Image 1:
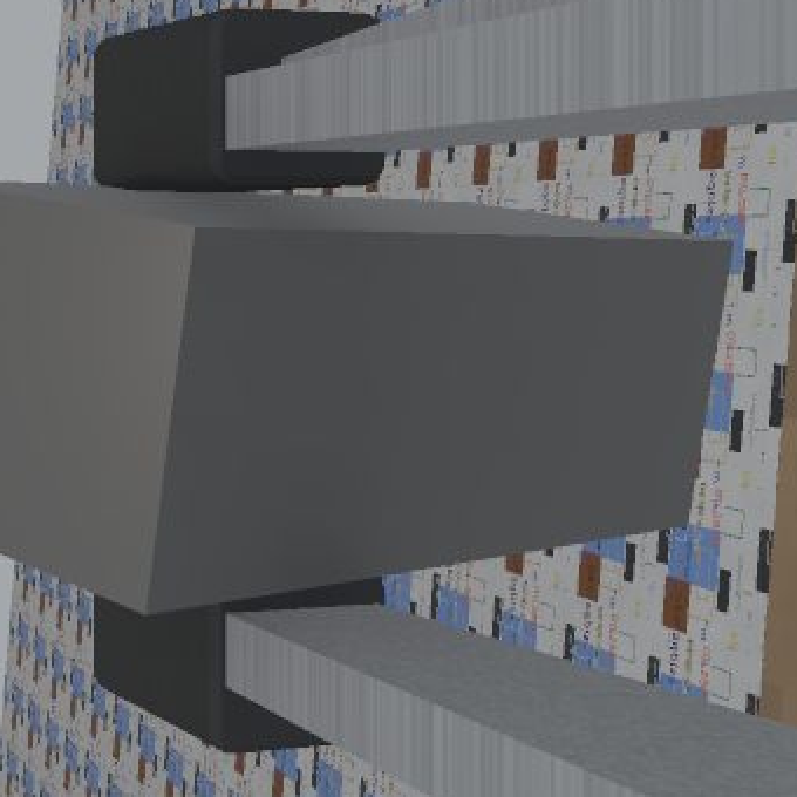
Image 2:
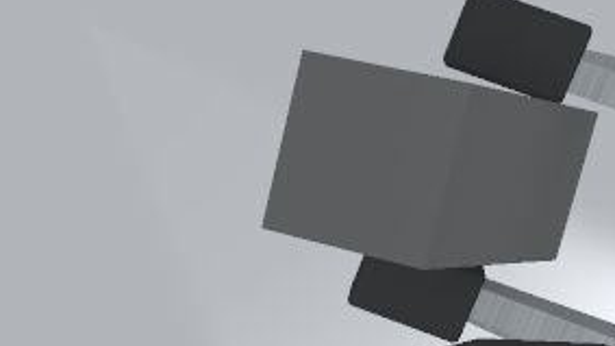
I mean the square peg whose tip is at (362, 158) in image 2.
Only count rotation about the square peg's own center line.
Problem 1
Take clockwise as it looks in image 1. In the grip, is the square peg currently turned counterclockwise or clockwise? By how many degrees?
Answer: Clockwise, 8.6°
